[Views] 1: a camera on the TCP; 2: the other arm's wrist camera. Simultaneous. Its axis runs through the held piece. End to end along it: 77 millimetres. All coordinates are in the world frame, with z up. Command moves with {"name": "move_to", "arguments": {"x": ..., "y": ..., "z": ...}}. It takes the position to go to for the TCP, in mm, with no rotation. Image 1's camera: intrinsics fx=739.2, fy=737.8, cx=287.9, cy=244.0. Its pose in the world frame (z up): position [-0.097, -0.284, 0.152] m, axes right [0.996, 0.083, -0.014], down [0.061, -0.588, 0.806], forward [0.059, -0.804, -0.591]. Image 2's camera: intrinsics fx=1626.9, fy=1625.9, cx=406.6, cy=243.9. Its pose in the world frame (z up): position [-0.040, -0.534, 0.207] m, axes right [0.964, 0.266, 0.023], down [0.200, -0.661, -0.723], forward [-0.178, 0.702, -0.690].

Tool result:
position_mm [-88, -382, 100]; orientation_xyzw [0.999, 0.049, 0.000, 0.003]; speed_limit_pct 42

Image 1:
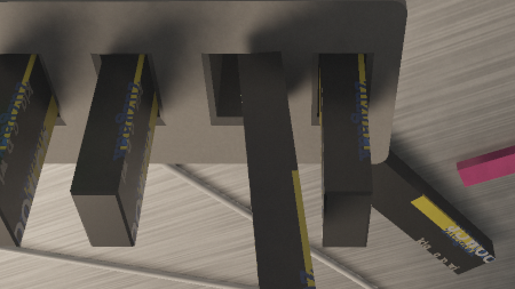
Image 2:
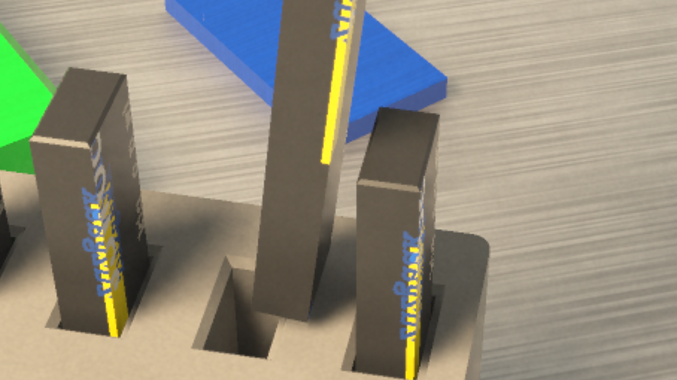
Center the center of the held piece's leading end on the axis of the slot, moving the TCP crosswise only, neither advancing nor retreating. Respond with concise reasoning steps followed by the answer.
Now at [-88, -382, 100]
Move by [-5, -5, 0]
x: -88 - 5 = -93
y: -382 - 5 = -387
z: 100 + 0 = 100
Answer: {"name": "move_to", "arguments": {"x": -93, "y": -387, "z": 100}}

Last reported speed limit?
42%
